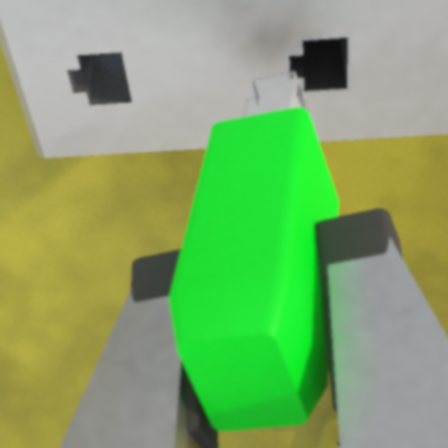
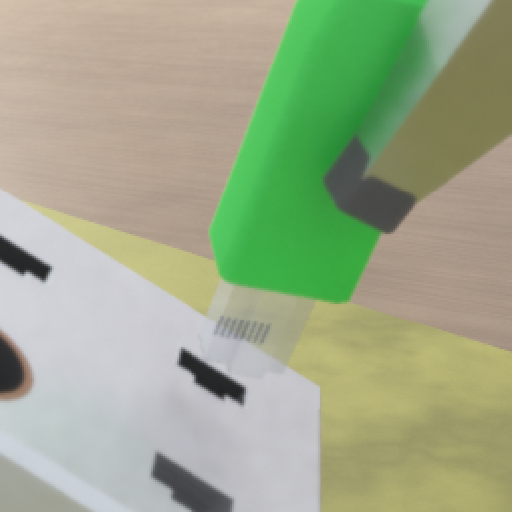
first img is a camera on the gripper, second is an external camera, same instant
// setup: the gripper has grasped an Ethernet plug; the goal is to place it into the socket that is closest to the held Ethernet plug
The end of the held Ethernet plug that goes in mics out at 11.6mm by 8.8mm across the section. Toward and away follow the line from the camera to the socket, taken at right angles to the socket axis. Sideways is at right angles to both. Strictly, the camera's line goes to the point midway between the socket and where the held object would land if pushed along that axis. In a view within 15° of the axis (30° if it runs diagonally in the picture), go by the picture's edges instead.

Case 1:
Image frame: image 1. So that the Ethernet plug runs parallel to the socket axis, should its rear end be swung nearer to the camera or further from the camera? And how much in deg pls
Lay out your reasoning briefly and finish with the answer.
If it were straight, the Ethernet plug would be seen about 49° from end-on
It's seen about 34° from end-on
Its rear end leans 49 - 34 = 15° nearer to the camera, so its tip points further from the camera
=> further, 15 deg
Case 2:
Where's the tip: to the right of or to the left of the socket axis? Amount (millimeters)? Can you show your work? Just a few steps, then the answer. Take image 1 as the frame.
Tip at (284, 105), socket at (325, 64)
Gap along the axis ≈ 8.0 mm
Pushed straight in, it lands at (281, 67)
Its miss has a component of 43.8 px to the left
Scale that way ≈ 6.31 px/mm
Offset = 43.8 / 6.31 = 6.9 mm
=> left, 6.9 mm
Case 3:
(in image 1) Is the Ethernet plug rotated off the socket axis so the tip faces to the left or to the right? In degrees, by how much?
right, 7 deg
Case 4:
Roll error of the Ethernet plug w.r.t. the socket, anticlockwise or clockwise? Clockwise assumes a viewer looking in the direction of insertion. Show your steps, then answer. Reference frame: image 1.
Across its tip, its midline runs from (257, 110) to (312, 99)
Matched to the socket, that would run from (256, 104) to (313, 105)
So it's rolled about 15° anticlockwise
=> anticlockwise
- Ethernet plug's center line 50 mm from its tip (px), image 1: (247, 351)
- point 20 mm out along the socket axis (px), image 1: (338, 164)
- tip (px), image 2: (239, 355)
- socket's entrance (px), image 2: (211, 376)
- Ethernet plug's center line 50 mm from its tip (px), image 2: (379, 24)
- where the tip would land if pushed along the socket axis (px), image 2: (207, 395)
